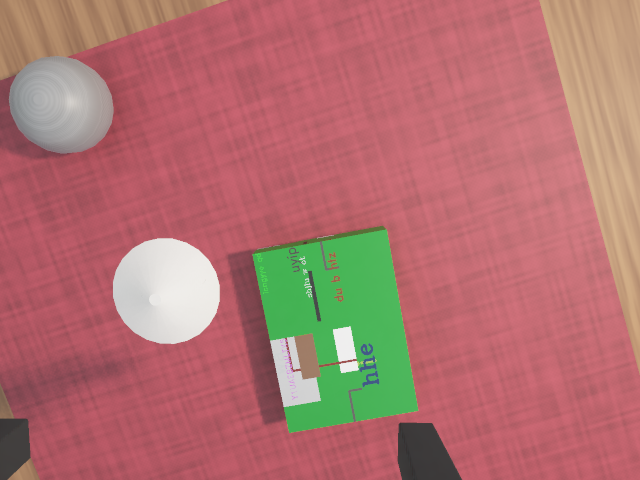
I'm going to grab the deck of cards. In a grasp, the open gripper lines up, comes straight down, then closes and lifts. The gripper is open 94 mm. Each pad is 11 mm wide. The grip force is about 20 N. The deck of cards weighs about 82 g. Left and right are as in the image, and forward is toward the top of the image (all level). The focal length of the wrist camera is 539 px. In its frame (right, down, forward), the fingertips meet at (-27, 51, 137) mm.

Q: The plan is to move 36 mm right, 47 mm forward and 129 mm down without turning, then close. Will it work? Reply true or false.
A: false

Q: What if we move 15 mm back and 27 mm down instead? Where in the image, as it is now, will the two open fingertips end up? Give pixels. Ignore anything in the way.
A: (80, 443) and (386, 447)

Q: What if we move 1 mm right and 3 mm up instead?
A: (25, 443) and (401, 448)

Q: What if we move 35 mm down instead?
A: (89, 385) and (384, 388)

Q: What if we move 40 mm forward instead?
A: (18, 286) and (400, 288)

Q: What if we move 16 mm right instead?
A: (92, 439) and (462, 443)

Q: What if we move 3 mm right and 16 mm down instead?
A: (70, 412) and (401, 415)
